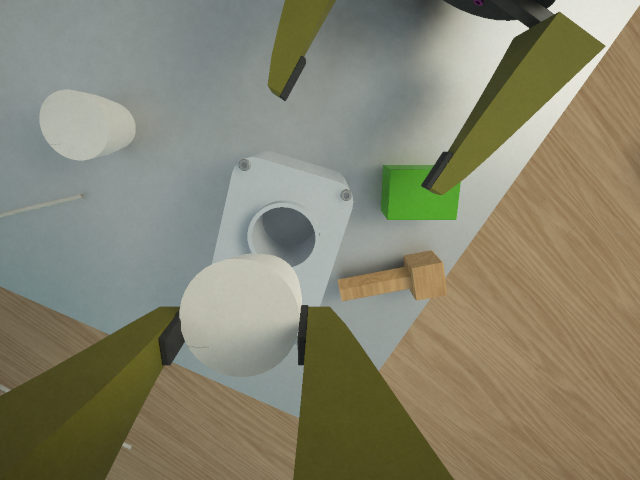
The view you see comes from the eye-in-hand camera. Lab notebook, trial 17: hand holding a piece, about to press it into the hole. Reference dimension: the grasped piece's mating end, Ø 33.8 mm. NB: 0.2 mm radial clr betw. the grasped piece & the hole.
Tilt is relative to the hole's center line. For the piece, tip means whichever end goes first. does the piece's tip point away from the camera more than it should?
yes
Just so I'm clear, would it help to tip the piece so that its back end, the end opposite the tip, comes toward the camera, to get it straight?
No
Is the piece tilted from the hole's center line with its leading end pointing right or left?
Right
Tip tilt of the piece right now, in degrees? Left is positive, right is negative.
-7°
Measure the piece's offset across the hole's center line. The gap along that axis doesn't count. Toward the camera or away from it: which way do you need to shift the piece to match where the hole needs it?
Toward
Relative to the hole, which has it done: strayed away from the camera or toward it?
away
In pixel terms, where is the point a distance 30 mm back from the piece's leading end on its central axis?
(245, 310)
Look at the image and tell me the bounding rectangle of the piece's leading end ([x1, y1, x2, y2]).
[229, 254, 299, 323]
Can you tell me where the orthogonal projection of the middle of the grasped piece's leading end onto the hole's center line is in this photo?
(270, 279)
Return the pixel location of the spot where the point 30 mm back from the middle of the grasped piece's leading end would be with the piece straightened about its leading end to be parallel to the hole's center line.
(251, 329)
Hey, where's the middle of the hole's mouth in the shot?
(283, 238)
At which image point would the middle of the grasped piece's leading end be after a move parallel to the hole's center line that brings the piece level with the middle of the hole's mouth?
(279, 245)
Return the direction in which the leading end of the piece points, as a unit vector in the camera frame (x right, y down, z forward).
[0.05, -0.09, 0.99]
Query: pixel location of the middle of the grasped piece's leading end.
(264, 289)
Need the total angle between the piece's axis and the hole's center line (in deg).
13°
